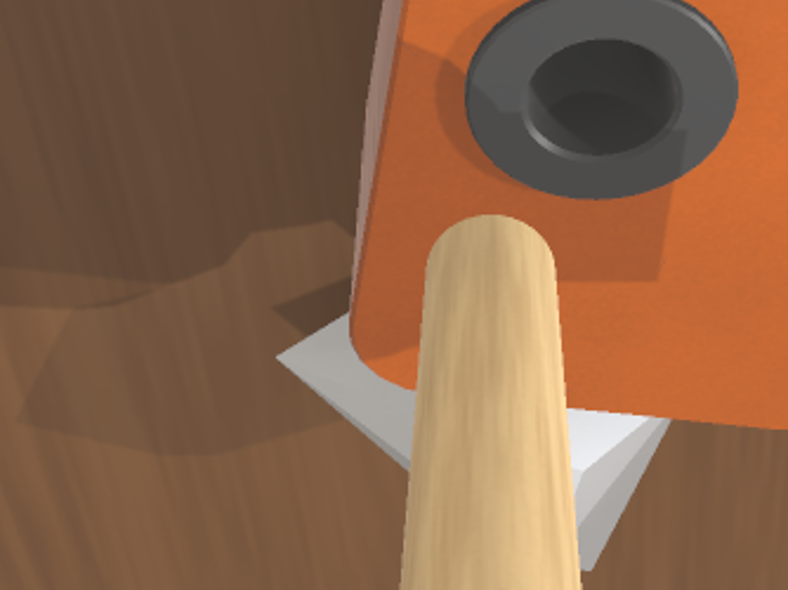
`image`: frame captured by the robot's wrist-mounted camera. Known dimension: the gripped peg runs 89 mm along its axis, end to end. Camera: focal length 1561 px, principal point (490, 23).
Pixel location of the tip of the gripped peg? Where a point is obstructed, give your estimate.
(490, 265)

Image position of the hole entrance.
(601, 102)

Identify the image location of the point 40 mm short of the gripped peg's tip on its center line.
(490, 531)

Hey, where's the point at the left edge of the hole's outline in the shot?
(525, 106)

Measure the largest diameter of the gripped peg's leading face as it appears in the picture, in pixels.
95 px

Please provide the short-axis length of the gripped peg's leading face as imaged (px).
84 px

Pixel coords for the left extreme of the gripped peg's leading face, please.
(443, 268)

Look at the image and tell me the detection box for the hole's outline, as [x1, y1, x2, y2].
[525, 42, 676, 159]

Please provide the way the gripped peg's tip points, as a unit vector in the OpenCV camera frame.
[0.00, -0.33, 0.94]

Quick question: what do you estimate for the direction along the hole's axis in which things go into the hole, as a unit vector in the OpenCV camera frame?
[-0.01, -0.60, 0.80]

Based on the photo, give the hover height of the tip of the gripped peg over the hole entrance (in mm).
20.8 mm

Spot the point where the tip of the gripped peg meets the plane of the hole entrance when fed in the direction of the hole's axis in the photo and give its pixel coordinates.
(488, 123)

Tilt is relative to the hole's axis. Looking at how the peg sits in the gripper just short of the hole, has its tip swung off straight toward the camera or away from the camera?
Its tip has swung 18° away from the camera.

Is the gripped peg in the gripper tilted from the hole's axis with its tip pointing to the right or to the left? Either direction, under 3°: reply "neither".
neither

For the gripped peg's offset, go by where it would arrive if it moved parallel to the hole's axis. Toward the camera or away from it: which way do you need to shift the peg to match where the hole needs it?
Toward
